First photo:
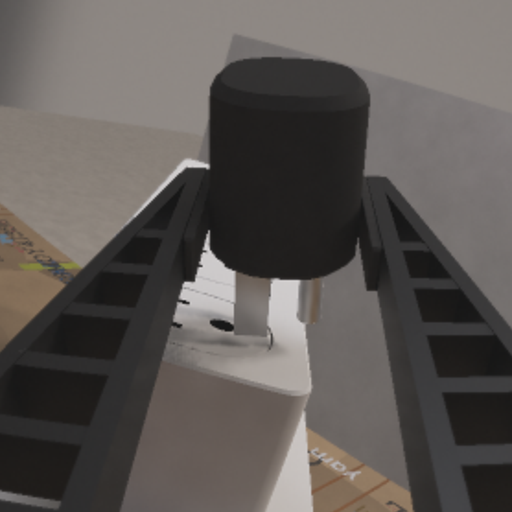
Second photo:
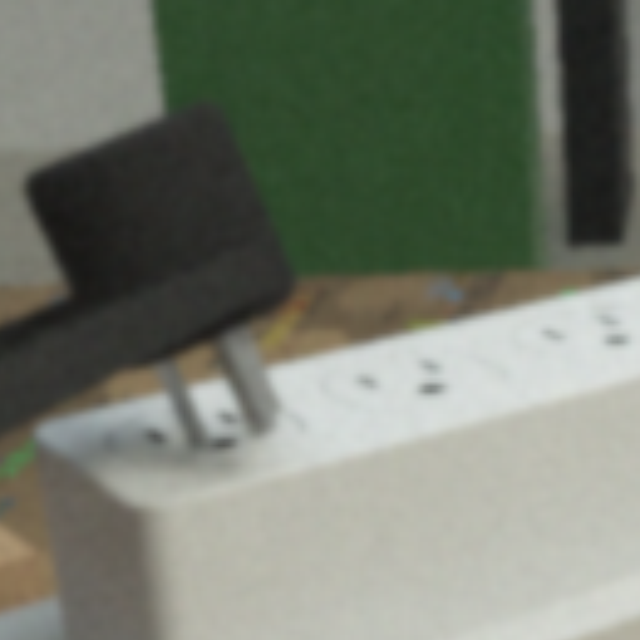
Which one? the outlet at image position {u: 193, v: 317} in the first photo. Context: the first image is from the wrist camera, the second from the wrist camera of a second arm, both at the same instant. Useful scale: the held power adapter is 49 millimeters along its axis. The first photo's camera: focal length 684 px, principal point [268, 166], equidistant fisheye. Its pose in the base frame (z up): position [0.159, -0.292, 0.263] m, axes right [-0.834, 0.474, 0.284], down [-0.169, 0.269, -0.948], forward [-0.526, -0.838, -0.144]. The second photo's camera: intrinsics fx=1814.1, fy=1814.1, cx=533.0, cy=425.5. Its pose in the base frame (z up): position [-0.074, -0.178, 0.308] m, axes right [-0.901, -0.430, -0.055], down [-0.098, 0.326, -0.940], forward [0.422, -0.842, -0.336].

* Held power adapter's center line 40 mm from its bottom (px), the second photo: [141, 190]
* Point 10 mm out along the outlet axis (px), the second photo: [198, 375]
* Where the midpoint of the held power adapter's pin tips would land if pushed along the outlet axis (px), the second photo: [254, 459]
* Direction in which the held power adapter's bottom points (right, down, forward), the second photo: [0.37, 0.90, 0.24]
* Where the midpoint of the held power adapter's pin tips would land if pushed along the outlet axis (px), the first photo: [272, 337]
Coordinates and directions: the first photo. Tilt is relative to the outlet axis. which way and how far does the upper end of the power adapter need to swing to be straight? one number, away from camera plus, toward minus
+14°
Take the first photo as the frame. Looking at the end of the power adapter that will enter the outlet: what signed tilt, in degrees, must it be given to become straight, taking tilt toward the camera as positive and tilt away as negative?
14°
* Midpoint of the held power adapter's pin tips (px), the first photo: [278, 317]
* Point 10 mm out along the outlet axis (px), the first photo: [207, 270]
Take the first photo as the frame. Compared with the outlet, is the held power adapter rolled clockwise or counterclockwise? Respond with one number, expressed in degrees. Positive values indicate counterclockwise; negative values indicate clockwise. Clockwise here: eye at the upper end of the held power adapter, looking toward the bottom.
0
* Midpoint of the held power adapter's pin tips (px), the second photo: [251, 432]
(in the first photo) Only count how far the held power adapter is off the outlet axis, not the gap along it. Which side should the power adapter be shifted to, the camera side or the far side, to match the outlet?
The camera side, 1.7 mm.
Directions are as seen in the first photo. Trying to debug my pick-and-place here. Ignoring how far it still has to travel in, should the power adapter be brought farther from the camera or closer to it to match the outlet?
Closer
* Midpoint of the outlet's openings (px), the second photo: [205, 434]
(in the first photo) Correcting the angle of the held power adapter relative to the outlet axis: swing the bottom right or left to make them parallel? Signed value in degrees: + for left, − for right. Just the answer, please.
13
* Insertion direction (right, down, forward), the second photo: [0.05, 0.94, 0.34]
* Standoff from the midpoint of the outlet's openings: 4.4 mm
